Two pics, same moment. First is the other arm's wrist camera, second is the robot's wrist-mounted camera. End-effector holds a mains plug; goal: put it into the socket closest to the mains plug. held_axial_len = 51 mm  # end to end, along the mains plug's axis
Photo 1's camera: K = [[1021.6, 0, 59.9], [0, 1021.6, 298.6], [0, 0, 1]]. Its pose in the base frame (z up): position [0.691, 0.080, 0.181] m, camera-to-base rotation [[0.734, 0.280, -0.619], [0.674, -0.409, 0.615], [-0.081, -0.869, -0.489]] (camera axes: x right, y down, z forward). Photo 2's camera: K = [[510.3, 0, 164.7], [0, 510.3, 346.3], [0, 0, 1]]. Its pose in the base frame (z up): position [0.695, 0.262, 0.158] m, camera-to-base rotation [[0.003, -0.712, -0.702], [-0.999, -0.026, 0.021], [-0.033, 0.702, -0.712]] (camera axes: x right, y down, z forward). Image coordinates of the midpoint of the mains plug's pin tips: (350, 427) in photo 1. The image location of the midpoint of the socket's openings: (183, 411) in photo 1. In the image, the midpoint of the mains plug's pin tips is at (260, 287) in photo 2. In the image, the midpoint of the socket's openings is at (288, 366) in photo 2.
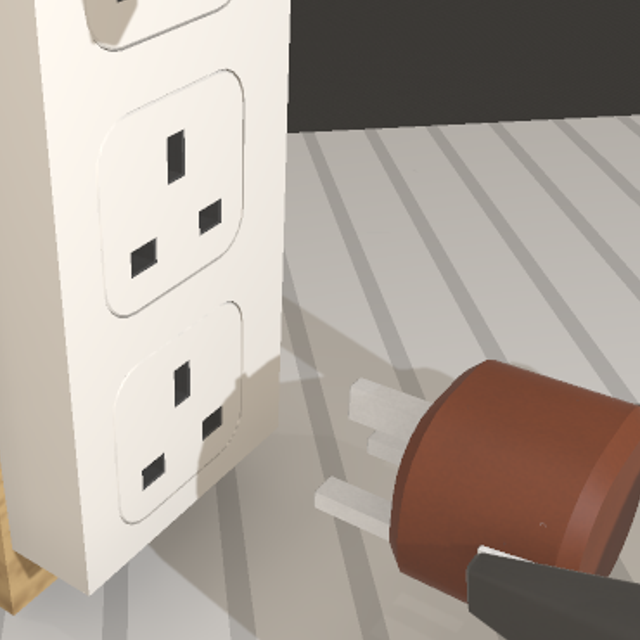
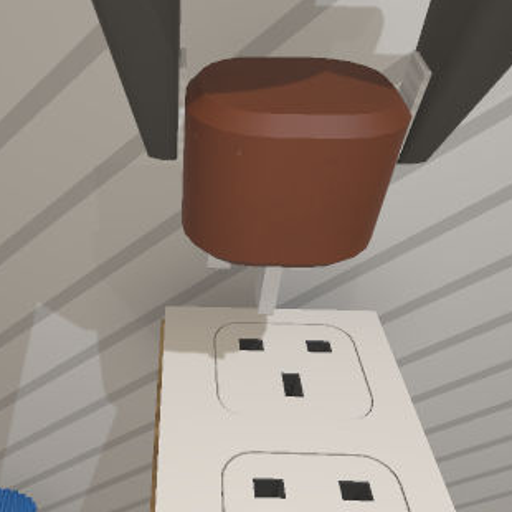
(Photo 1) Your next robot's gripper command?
Shift the mains plug 10.5 mm down in the image and 8.7 mm toward the camera. Then guide it straight in.
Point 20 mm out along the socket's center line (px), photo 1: (260, 445)
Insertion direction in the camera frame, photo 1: [-0.73, -0.28, 0.62]
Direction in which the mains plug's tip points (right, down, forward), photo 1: [-0.73, -0.28, 0.62]
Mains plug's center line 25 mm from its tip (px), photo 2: (275, 201)
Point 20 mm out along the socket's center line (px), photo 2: (301, 318)
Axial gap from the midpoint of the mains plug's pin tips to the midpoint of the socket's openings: 32.9 mm
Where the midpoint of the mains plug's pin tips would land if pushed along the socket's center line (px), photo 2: (246, 370)
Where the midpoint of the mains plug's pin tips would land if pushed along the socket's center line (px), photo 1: (218, 375)
